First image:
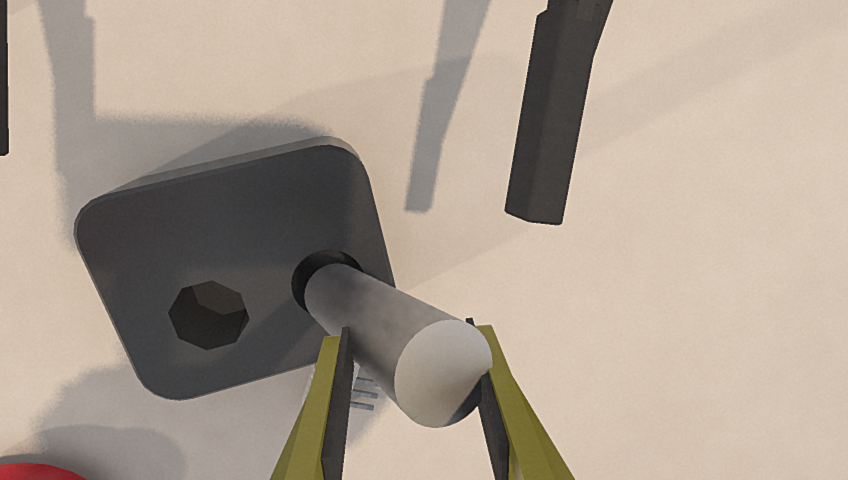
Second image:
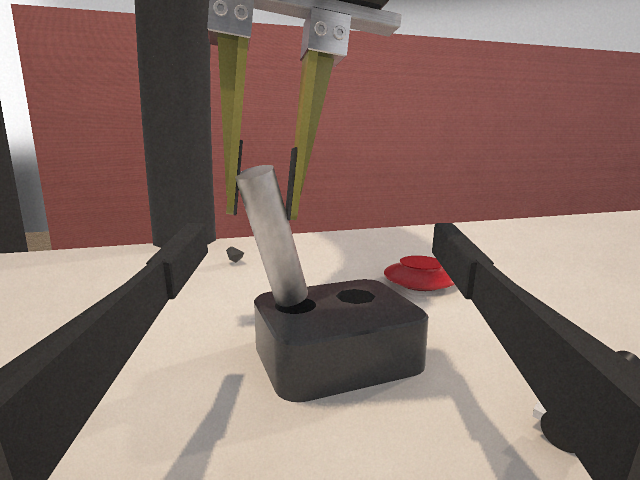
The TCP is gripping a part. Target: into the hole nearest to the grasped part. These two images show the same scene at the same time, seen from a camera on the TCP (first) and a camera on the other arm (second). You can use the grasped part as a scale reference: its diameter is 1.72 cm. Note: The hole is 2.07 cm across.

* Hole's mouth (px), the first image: [328, 284]
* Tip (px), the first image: [335, 294]
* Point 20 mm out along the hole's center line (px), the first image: [329, 314]
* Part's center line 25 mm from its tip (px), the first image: [364, 314]
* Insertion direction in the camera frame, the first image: [-0.19, -0.29, 0.94]
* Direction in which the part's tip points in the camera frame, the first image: [-0.42, -0.09, 0.90]
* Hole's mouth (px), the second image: [295, 305]
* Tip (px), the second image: [291, 295]
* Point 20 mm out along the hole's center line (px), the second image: [294, 267]
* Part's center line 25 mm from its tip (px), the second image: [278, 253]
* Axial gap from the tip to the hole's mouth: 4.6 mm
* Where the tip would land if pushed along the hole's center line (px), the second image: [291, 304]
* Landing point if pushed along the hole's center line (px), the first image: [335, 288]

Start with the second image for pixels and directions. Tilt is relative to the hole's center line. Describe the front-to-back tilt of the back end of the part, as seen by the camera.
Leaning toward the camera

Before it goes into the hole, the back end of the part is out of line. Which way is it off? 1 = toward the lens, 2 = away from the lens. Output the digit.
1

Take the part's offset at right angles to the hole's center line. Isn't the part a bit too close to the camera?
No

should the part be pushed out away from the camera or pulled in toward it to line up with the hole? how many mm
pulled in toward the camera, 1.1 mm

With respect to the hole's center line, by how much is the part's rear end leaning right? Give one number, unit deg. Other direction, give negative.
-13

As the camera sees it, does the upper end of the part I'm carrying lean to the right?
No
